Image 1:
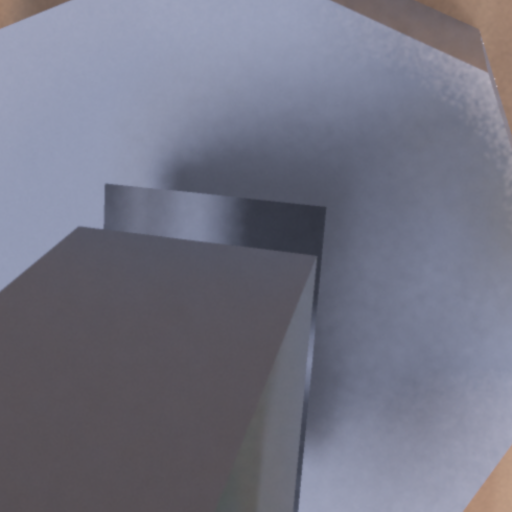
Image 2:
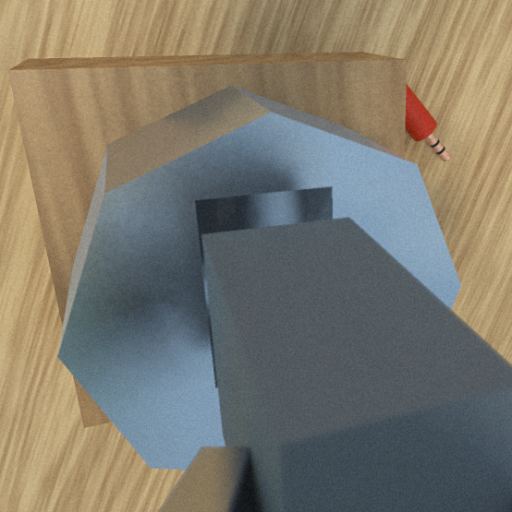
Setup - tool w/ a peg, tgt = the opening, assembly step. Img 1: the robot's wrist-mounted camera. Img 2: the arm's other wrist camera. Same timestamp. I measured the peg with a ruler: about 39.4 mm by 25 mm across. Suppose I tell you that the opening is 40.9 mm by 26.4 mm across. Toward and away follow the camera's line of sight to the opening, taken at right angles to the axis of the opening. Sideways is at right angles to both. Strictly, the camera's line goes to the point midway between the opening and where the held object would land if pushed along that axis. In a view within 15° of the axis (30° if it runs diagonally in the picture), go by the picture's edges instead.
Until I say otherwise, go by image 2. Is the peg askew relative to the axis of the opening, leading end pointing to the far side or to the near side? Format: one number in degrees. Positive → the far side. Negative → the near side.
0

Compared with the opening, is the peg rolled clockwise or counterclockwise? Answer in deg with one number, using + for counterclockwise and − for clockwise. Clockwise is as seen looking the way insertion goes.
0

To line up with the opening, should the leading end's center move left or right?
Right
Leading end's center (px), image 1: [183, 412]
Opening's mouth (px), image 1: [202, 353]
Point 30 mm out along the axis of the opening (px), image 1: [133, 473]
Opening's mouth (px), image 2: [272, 289]
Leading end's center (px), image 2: [284, 328]
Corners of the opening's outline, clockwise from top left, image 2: [194, 200], [332, 186], [336, 362], [215, 388]
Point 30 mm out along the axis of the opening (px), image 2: [314, 365]
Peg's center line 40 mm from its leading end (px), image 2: [363, 481]
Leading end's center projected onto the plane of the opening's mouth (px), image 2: [264, 291]
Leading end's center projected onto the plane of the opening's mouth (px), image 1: [214, 354]

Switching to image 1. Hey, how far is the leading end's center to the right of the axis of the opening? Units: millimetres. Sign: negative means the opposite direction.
1.4

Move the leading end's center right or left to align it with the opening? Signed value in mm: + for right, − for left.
-1.4
